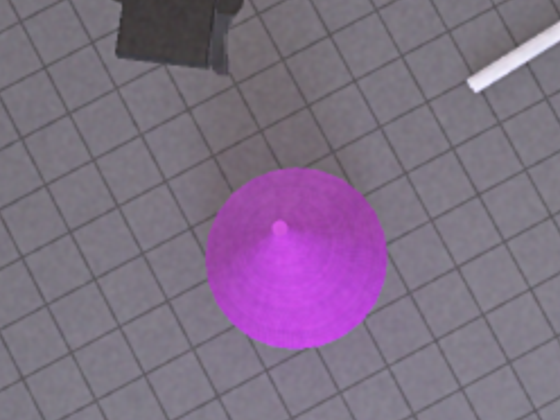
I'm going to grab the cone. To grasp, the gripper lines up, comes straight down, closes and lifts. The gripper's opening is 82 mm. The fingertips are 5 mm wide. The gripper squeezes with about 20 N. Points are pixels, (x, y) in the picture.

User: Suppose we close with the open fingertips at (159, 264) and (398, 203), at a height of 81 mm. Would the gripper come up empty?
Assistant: No
